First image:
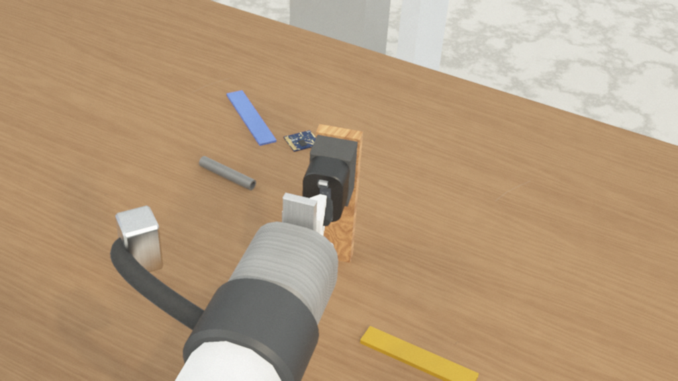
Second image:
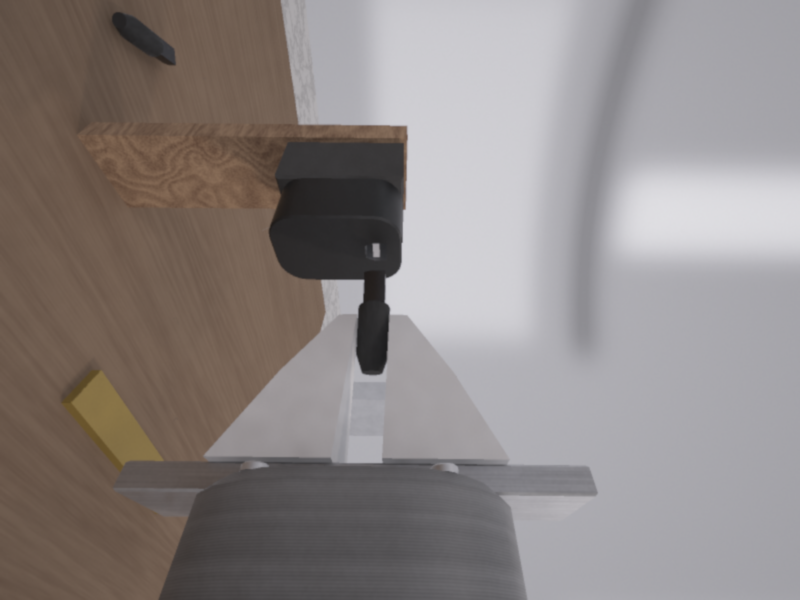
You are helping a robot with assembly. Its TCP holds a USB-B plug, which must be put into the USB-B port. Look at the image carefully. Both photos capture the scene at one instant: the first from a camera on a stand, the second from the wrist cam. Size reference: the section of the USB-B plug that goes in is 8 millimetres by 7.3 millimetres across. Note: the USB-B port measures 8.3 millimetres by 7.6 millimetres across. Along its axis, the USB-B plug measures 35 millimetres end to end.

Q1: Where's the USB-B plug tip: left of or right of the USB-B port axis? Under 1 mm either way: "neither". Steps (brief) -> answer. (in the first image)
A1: Leading end at (324, 191), USB-B port at (322, 184)
Gap along the axis ≈ 7.9 mm
Pushed straight in, it lands at (327, 185)
Its miss has a component of 4.8 px right
Scale that way ≈ 1.35 px/mm
Offset = 4.8 / 1.35 = 3.6 mm
Final answer: right
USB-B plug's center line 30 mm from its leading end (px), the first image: (325, 218)
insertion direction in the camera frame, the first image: [0.22, -0.61, 0.76]
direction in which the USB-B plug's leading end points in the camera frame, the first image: [-0.02, -0.63, 0.78]
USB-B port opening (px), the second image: (376, 252)
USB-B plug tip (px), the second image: (375, 275)
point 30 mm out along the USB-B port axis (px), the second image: (371, 320)
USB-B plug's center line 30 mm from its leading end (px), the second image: (372, 358)
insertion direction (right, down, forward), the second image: [0.01, -0.78, 0.63]
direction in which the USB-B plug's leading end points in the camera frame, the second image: [0.00, -0.91, 0.41]
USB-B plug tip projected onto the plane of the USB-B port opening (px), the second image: (376, 259)
